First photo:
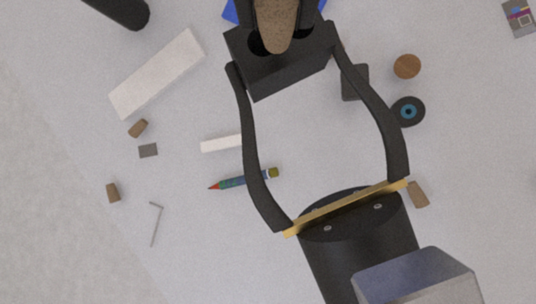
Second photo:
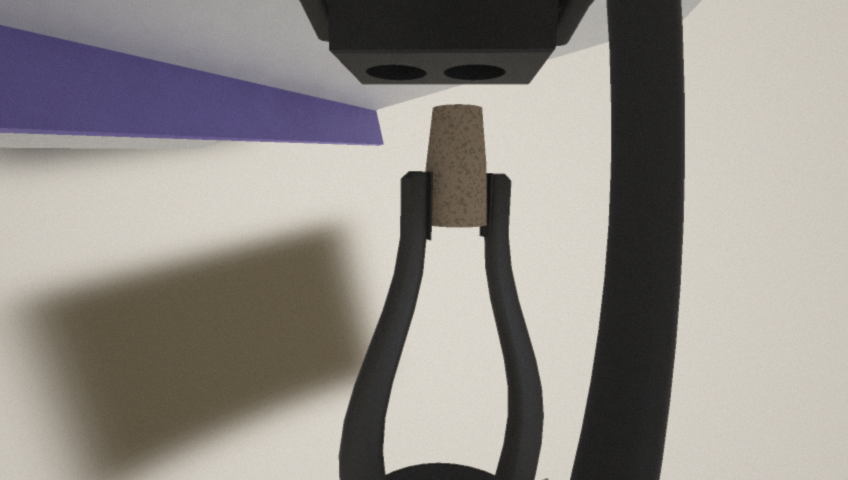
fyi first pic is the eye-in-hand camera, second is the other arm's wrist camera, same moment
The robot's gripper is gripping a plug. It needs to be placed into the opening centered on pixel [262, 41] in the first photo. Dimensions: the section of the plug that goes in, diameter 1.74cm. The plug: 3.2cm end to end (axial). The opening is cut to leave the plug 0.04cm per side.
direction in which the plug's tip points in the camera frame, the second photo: [0.01, -0.99, -0.17]
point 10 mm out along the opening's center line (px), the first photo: (261, 32)
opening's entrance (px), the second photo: (474, 72)
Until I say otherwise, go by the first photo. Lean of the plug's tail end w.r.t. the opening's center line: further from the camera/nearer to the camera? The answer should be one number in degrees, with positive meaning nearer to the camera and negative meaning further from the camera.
0
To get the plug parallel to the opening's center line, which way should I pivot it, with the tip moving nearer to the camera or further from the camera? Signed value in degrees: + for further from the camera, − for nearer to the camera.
0
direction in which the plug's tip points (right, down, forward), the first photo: [0.05, 0.07, 1.00]
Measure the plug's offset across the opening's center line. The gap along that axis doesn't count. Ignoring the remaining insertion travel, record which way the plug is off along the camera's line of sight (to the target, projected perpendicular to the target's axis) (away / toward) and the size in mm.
Toward, 6.2 mm
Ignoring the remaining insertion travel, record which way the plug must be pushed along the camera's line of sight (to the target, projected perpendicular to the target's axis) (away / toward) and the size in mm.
Away, 6.2 mm
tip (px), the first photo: (276, 41)
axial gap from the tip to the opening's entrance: 11.6 mm
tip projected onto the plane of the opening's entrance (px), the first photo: (276, 51)
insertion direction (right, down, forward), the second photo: [0.02, -0.99, -0.16]
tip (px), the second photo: (457, 108)
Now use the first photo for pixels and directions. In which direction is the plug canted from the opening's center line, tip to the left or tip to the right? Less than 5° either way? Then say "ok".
ok
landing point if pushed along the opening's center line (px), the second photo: (458, 64)
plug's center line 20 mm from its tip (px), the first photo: (276, 19)
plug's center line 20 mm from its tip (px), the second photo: (455, 180)
